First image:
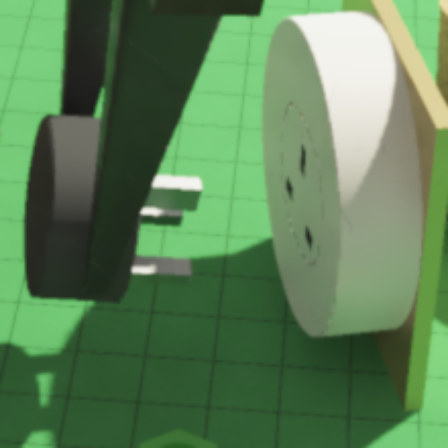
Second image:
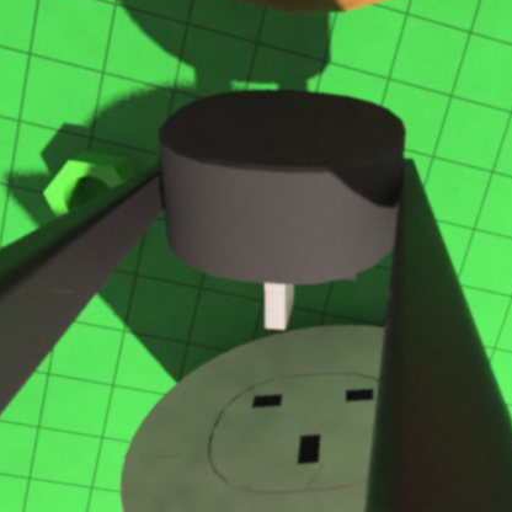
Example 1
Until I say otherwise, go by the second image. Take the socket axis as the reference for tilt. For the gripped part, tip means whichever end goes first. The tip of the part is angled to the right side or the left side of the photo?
It is angled to the left side.

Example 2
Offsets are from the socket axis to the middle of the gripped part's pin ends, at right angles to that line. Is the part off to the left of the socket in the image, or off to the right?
It's off to the left.

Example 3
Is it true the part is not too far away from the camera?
No

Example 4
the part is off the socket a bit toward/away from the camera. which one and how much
away, 4.5 mm

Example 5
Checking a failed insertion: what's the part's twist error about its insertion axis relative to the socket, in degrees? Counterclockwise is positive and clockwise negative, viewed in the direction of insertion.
-7°

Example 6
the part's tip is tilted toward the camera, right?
no

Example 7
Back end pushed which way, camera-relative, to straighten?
Away from the camera.

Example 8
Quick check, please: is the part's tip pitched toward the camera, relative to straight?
No
